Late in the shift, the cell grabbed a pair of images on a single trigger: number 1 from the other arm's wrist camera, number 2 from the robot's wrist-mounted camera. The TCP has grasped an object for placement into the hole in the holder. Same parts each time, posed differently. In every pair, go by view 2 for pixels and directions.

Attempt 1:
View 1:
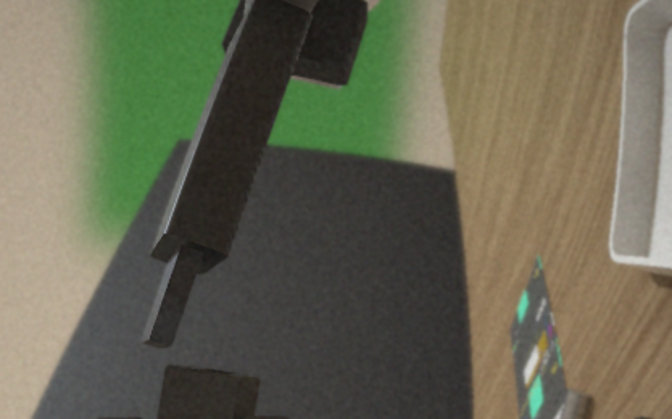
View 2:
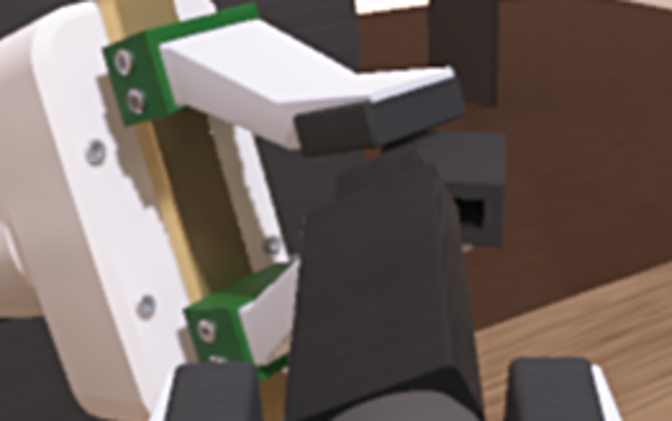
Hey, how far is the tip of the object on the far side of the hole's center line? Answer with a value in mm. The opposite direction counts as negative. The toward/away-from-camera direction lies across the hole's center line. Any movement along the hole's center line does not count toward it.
-6.0
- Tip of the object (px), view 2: (379, 167)
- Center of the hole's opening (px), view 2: (437, 212)
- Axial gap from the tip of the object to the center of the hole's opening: 2.5 mm

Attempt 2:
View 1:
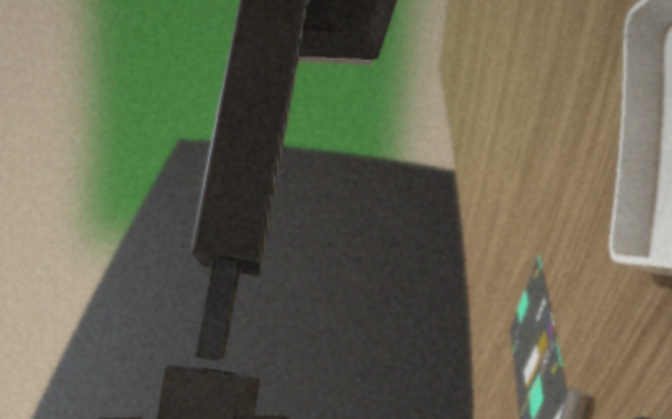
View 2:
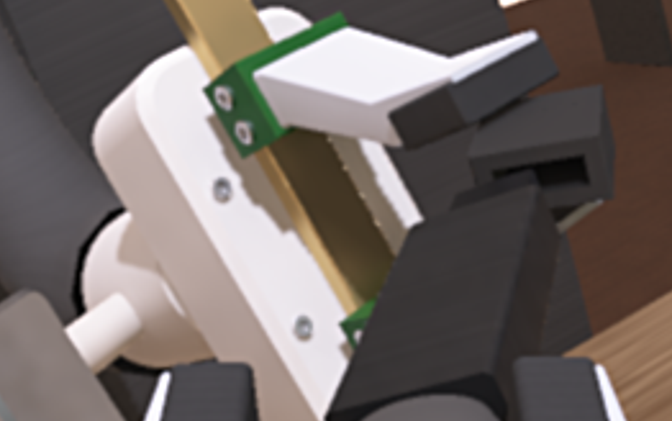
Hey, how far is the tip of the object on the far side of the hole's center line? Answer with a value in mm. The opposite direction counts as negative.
2.7
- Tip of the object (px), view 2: (498, 189)
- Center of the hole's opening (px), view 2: (540, 177)
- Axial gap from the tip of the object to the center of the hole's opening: 1.8 mm

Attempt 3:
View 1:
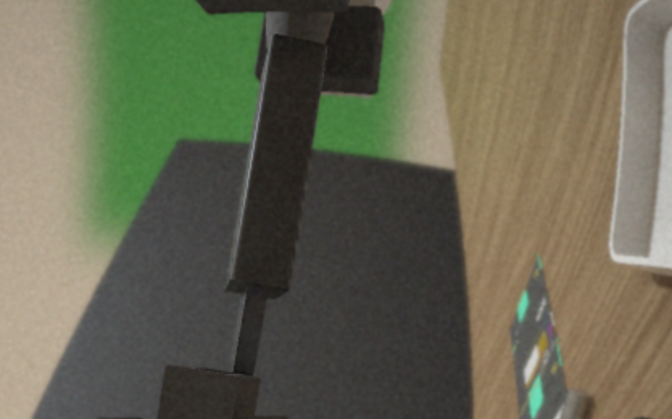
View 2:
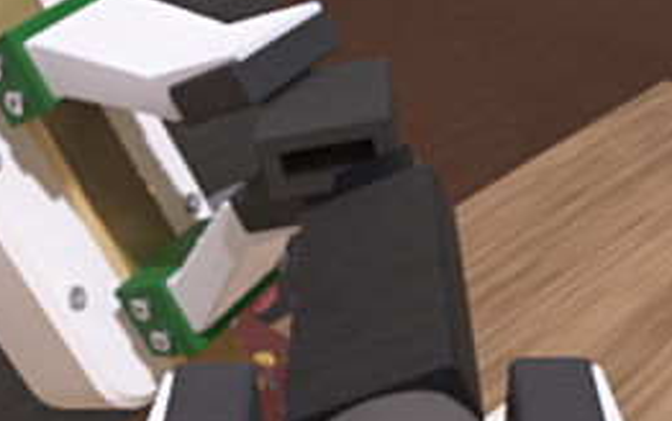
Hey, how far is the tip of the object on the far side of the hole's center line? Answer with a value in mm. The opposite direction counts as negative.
0.8
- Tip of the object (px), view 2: (376, 166)
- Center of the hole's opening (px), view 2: (328, 159)
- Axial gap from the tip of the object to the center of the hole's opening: 0.2 mm

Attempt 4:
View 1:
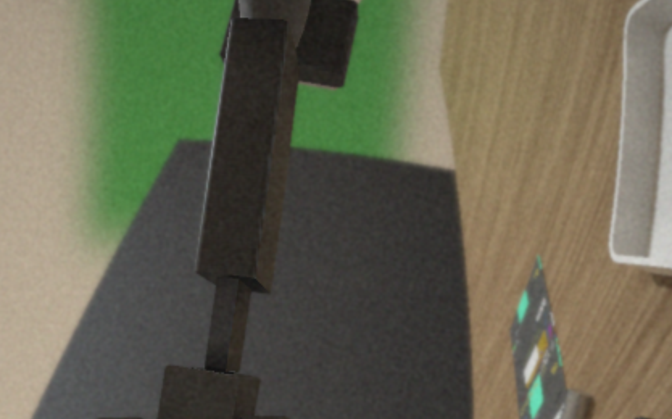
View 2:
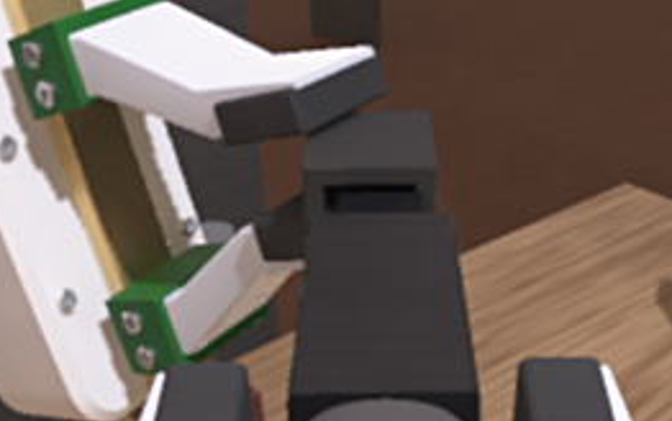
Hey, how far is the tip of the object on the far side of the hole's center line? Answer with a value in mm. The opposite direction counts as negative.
0.5
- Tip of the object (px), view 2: (381, 202)
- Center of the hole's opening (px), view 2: (369, 199)
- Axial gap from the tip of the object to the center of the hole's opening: 0.2 mm

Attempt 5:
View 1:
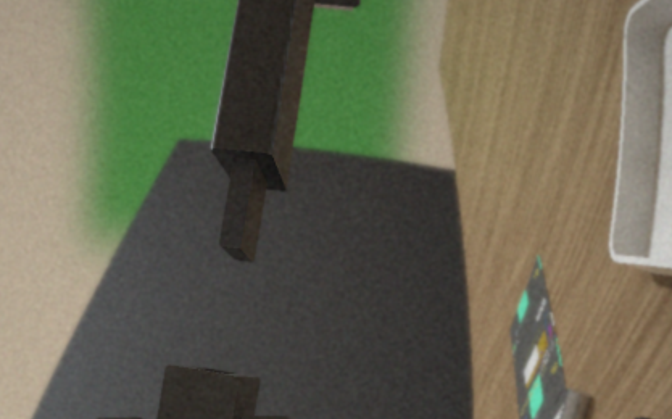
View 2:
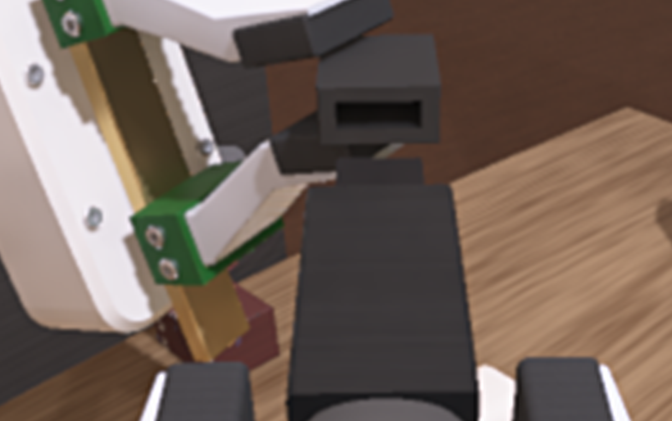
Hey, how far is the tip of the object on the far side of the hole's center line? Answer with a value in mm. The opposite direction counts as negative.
0.0
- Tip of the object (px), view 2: (379, 167)
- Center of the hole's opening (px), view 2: (378, 115)
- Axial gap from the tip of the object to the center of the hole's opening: 18.5 mm

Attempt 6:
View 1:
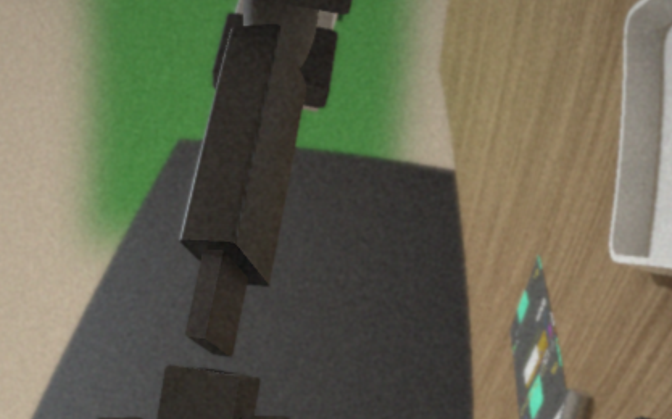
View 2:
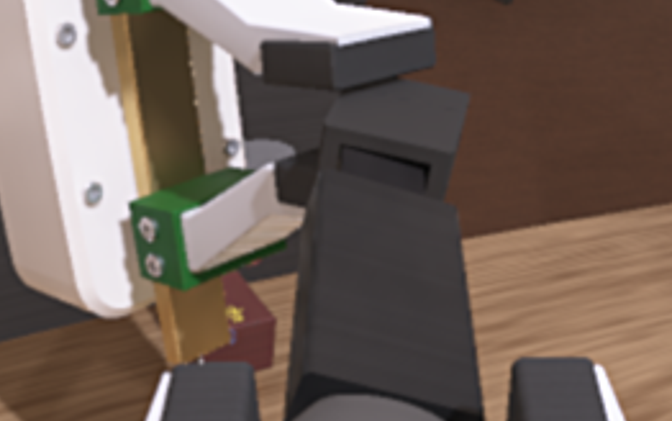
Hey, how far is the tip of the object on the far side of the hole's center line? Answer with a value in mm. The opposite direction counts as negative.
-1.8
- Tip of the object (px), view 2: (379, 167)
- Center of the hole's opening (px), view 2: (382, 168)
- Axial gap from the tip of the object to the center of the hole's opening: 3.4 mm
